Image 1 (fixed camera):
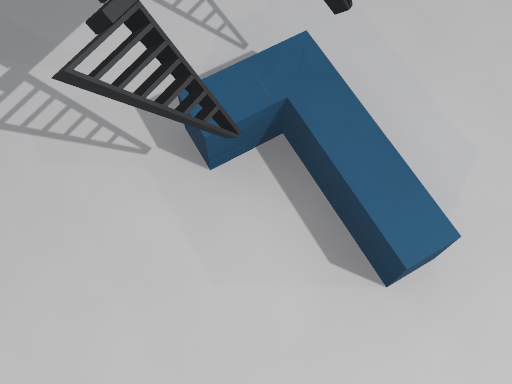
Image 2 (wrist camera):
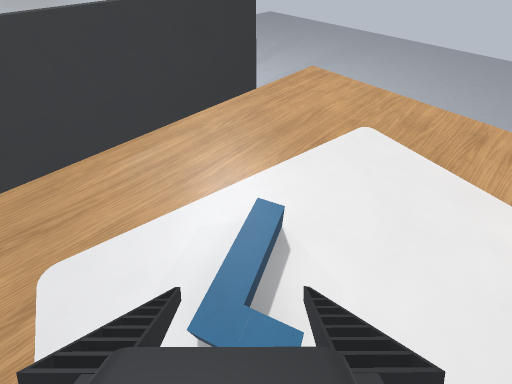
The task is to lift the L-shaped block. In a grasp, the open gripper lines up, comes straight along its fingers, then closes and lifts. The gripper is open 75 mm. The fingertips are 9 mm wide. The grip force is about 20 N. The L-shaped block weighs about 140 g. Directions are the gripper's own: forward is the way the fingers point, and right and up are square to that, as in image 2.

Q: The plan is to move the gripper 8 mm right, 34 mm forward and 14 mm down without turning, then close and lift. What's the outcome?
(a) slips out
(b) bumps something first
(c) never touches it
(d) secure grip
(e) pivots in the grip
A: b

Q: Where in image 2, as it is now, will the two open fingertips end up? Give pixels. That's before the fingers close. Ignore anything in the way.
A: (207, 283) and (304, 283)

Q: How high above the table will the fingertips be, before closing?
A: 24 mm
